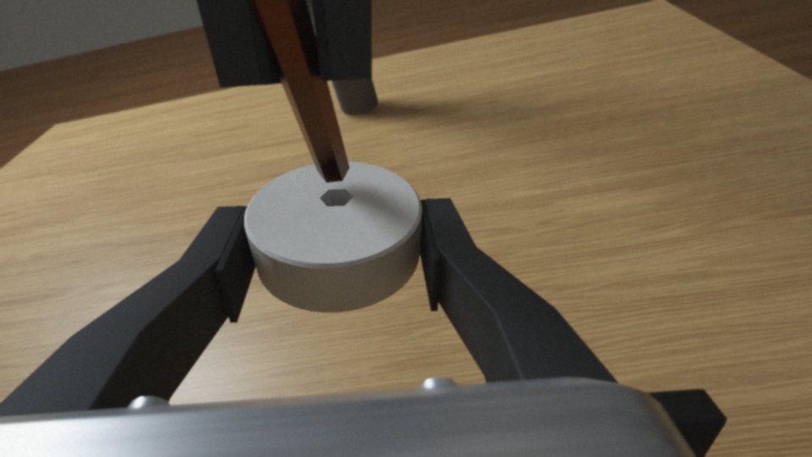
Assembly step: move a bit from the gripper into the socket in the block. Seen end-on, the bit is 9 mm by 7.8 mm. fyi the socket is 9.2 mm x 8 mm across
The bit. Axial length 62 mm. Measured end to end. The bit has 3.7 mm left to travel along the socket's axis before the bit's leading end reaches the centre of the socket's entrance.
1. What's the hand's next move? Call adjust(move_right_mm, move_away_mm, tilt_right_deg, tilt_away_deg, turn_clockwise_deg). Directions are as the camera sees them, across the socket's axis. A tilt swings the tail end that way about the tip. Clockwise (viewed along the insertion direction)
adjust(-0.1, -7.9, 6, 30, 2)
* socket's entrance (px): (336, 197)
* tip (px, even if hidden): (333, 170)
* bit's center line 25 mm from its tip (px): (316, 118)
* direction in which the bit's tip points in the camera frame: [0.00, 0.34, 0.94]
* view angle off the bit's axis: 29°
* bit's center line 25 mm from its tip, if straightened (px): (324, 81)
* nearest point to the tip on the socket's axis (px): (335, 186)
